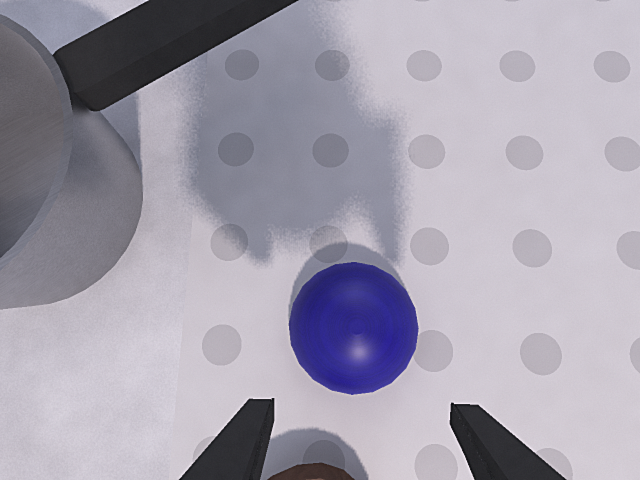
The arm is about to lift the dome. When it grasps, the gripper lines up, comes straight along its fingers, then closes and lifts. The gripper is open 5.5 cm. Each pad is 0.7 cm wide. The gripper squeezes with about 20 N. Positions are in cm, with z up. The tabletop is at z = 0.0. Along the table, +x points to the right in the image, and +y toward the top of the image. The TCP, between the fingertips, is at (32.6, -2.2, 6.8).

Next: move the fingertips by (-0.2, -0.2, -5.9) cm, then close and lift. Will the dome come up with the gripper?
No

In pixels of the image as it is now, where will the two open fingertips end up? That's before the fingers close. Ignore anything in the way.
(288, 383) and (407, 386)

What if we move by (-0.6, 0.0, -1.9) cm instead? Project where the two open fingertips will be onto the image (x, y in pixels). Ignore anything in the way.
(266, 396) and (417, 400)

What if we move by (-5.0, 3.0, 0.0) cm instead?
(129, 312) and (292, 315)

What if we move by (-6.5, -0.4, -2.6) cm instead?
(114, 402) and (257, 406)

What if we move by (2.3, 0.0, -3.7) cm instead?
(342, 388) and (479, 391)

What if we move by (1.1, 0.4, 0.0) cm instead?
(310, 395) and (485, 399)

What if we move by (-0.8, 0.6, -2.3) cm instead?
(263, 376) and (409, 380)

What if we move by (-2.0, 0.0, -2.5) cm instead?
(231, 393) and (377, 397)
